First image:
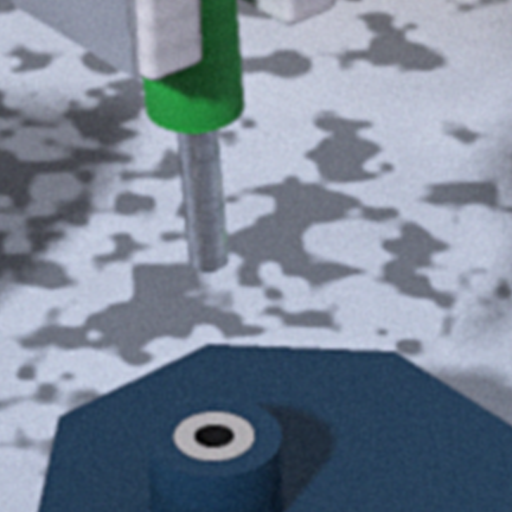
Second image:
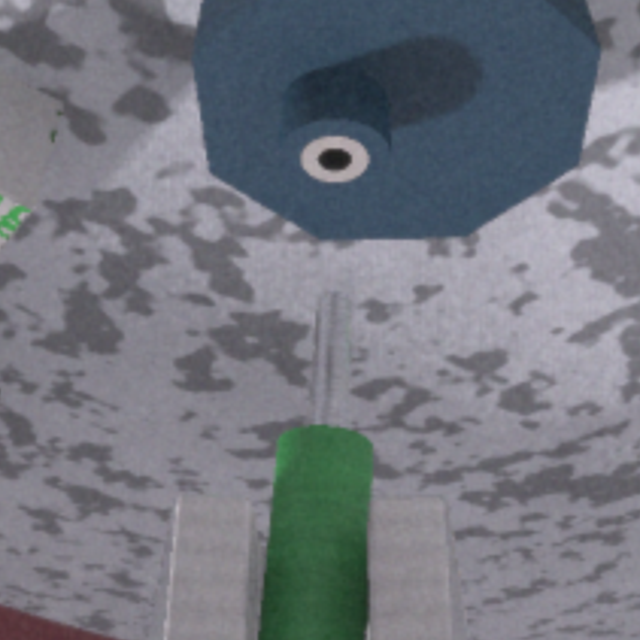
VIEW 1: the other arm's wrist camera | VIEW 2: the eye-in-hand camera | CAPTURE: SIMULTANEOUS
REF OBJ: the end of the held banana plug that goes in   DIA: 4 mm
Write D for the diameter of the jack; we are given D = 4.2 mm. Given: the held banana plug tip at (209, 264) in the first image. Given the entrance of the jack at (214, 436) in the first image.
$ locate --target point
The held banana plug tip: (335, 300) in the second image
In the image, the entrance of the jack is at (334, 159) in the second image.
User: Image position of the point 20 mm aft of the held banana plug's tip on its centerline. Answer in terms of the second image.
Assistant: (324, 464)
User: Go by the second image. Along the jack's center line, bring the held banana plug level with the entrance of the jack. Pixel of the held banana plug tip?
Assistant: (335, 159)
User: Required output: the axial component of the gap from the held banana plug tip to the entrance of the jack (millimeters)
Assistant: 21.0
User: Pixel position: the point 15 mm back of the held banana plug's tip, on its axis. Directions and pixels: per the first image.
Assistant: (197, 134)
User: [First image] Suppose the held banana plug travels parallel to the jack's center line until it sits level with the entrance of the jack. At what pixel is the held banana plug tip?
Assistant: (214, 436)
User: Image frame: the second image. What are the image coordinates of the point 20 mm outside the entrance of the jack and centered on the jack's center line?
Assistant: (334, 292)
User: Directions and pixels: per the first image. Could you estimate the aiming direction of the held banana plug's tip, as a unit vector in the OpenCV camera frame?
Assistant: [-0.01, 0.74, 0.67]
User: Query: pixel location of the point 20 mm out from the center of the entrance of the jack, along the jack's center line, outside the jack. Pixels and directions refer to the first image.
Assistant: (208, 273)
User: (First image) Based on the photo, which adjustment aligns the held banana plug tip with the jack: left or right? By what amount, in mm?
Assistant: 0.1 mm left
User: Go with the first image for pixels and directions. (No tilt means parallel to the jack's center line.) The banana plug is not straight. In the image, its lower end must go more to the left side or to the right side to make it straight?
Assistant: left
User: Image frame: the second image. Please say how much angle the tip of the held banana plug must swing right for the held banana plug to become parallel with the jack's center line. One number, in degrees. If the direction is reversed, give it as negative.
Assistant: -3
